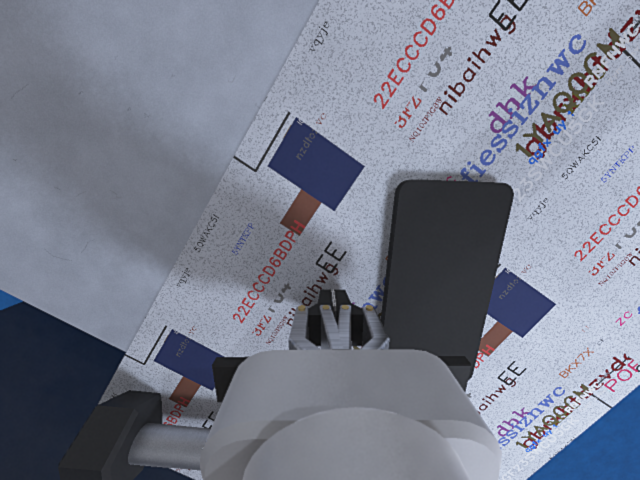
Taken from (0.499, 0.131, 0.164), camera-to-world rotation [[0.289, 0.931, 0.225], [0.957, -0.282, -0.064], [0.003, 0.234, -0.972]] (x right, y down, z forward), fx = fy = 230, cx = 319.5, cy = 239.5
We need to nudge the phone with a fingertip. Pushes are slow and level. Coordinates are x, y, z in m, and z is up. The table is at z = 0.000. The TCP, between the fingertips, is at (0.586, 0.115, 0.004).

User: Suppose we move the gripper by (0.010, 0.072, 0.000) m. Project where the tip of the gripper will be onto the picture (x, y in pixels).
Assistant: (428, 289)

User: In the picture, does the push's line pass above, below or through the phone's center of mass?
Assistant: Through it

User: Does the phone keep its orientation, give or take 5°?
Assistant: Yes

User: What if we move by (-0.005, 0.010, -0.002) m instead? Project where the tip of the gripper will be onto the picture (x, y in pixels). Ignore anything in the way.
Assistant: (343, 292)

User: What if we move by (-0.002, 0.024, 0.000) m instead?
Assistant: (362, 292)

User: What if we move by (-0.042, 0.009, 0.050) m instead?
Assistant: (331, 276)

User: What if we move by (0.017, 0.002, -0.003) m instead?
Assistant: (341, 319)
